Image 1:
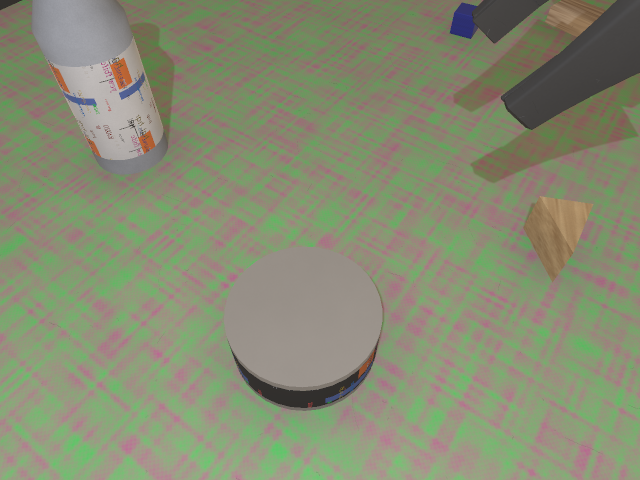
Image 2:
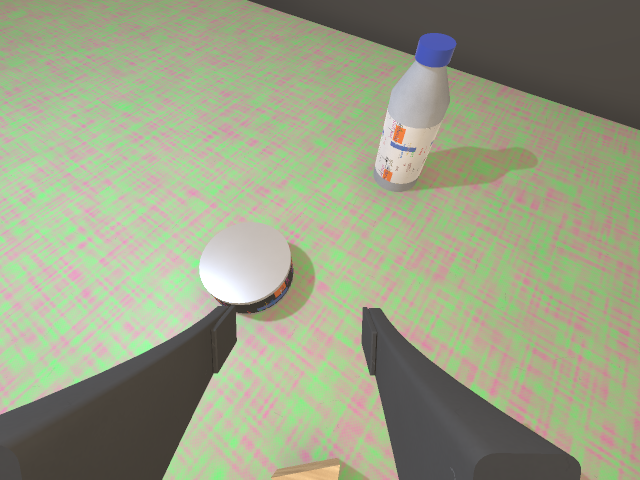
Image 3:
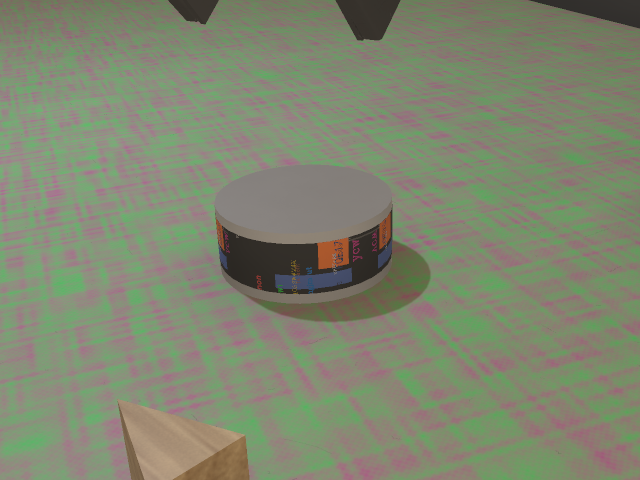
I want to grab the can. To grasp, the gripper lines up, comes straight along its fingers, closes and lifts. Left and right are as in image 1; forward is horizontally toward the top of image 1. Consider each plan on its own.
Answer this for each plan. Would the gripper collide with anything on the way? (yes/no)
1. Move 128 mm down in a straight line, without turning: no
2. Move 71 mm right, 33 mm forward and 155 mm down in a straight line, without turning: yes
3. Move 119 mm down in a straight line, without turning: no
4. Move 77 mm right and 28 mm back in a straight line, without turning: no
